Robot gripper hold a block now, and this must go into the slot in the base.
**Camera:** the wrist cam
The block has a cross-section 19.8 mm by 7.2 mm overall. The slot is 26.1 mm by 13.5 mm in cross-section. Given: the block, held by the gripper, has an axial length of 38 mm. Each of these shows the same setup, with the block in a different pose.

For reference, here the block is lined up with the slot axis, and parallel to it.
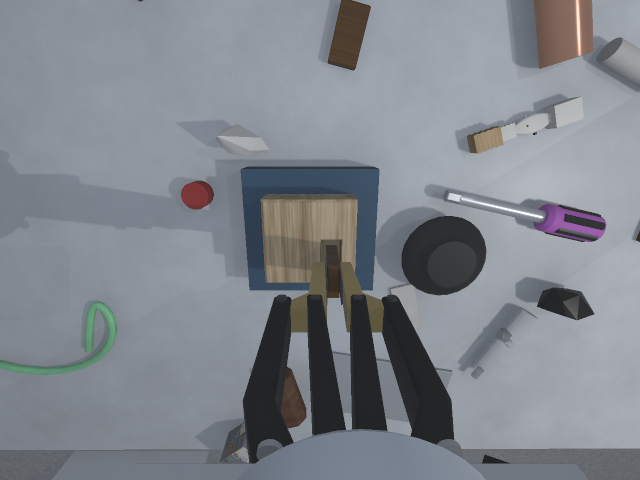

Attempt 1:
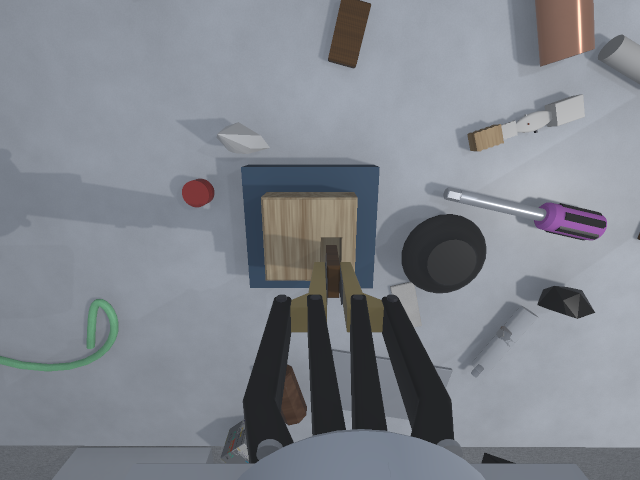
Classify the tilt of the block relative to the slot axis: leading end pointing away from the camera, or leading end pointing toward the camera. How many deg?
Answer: 0.2 degrees away
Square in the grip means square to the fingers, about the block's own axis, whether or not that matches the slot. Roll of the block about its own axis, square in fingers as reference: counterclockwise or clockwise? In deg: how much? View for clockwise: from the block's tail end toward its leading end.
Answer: 0.0 degrees
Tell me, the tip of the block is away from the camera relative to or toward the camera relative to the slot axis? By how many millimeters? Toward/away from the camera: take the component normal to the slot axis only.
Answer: 1 mm away
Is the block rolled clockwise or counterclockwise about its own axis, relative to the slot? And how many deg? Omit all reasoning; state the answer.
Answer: 0.0 degrees
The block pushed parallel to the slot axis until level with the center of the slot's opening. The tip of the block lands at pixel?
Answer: (331, 257)
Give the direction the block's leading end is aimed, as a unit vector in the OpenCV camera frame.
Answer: [0.00, -0.30, 0.95]

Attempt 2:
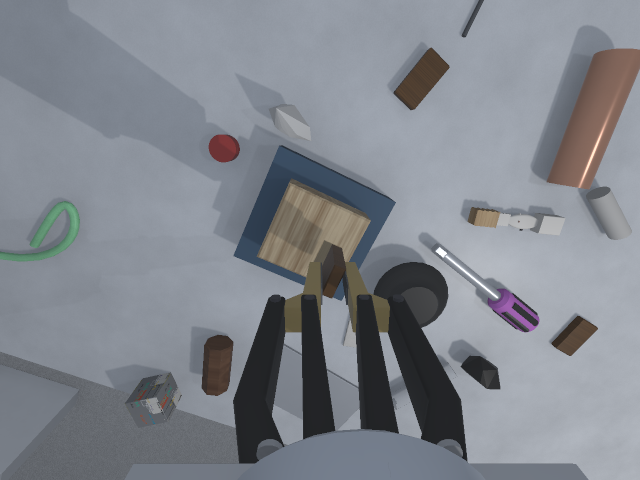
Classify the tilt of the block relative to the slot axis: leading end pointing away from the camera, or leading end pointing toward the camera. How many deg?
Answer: 0.8 degrees away
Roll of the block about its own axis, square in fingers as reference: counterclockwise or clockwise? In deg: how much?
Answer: 23.1 degrees clockwise
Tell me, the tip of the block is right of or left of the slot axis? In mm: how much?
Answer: 4 mm right
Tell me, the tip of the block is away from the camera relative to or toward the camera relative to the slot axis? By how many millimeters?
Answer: 6 mm toward
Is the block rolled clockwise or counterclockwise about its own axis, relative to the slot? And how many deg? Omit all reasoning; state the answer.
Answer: 2.3 degrees counterclockwise
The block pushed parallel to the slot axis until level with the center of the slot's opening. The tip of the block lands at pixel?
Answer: (329, 251)
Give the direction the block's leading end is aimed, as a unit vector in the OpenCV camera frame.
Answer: [0.00, -0.30, 0.95]

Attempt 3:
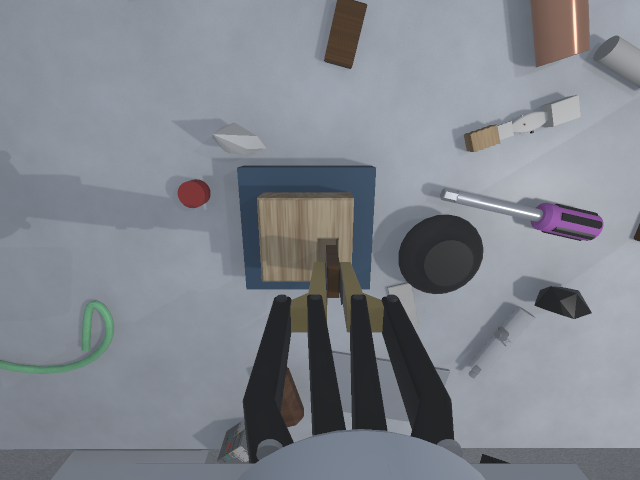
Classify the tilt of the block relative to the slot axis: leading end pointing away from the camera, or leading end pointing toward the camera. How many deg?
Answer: 0.2 degrees toward
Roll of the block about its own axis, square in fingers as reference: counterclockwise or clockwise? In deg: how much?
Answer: 0.0 degrees
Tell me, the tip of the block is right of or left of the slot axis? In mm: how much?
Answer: 2 mm right
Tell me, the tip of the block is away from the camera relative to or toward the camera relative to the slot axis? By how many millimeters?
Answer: 1 mm away
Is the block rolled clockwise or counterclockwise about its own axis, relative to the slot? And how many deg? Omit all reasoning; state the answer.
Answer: 0.0 degrees
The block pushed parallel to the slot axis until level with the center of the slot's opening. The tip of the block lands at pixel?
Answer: (331, 258)
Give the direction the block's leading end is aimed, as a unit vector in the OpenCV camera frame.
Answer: [0.00, -0.30, 0.95]

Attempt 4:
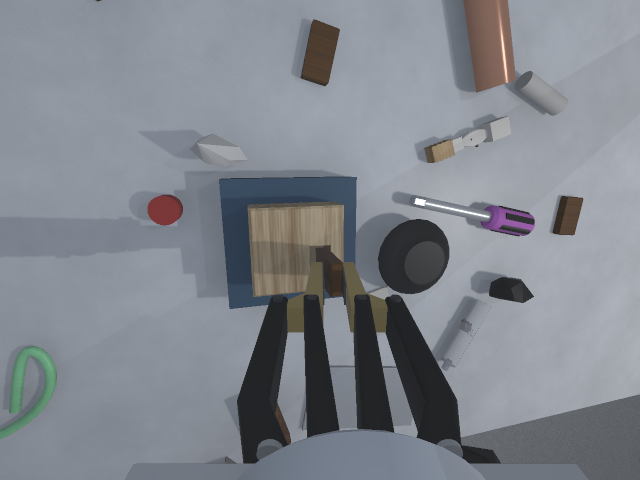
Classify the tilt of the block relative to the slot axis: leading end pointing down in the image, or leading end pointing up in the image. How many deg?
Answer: 0.1 degrees down
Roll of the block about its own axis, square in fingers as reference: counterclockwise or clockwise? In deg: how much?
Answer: 0.6 degrees counterclockwise
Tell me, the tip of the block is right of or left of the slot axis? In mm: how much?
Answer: 0 mm
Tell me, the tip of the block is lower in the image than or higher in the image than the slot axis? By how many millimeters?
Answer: 3 mm higher
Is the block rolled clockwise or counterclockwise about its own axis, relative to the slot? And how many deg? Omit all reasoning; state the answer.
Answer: 0.0 degrees
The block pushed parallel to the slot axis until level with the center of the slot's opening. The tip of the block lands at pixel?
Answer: (320, 261)
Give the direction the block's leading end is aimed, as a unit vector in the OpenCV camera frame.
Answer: [-0.24, -0.22, 0.95]

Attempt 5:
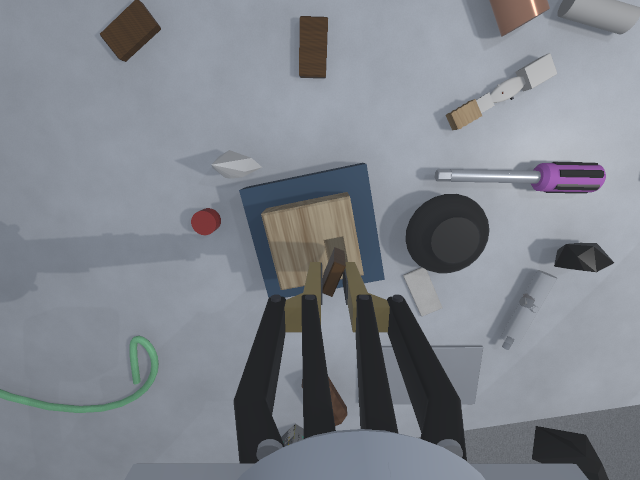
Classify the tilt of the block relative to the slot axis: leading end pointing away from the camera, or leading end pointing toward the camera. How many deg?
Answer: 4.8 degrees away
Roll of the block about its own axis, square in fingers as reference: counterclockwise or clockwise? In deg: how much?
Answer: 21.7 degrees clockwise
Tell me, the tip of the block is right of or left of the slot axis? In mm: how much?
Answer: 2 mm left
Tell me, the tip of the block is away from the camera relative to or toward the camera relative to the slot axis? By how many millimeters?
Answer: 0 mm
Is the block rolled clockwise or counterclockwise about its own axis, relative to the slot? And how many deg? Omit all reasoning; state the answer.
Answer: 33.1 degrees clockwise
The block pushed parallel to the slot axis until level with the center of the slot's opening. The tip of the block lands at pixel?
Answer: (333, 256)
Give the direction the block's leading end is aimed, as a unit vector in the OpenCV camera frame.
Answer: [0.06, -0.20, 0.98]

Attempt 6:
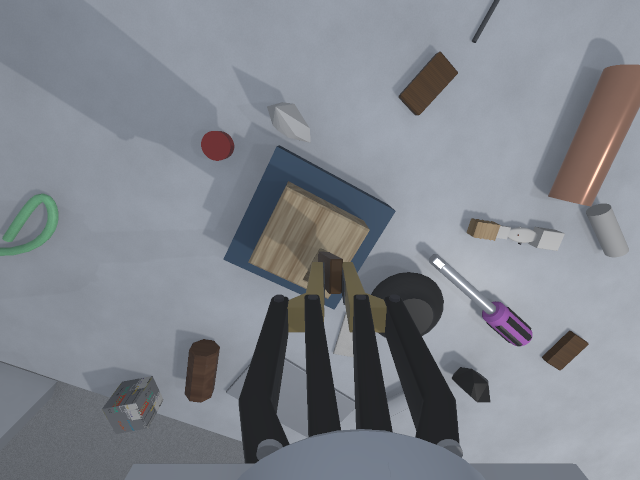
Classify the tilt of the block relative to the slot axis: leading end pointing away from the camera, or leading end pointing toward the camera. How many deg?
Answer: 13.6 degrees away
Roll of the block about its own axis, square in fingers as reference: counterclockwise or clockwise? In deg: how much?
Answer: 1.8 degrees clockwise
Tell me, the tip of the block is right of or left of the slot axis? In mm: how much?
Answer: 2 mm right
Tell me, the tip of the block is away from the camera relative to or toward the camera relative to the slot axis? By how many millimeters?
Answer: 3 mm toward
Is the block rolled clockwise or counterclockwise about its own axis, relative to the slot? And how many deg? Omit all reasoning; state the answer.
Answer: 24.7 degrees counterclockwise
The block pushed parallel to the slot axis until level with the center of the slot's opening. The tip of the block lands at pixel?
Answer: (322, 264)
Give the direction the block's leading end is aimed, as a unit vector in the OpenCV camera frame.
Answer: [-0.19, -0.07, 0.98]

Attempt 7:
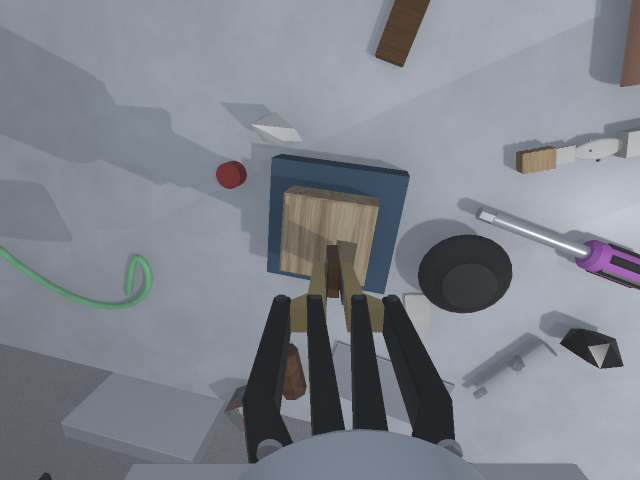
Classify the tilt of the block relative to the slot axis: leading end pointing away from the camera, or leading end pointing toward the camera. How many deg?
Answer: 7.6 degrees away
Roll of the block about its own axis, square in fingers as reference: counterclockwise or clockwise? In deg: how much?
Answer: 2.1 degrees clockwise
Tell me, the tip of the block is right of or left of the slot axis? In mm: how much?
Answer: 8 mm left
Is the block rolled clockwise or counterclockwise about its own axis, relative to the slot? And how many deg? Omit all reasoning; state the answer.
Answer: 4.4 degrees counterclockwise
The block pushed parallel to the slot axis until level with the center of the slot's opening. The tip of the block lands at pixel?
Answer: (331, 256)
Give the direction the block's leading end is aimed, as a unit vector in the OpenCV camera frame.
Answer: [0.00, -0.30, 0.95]
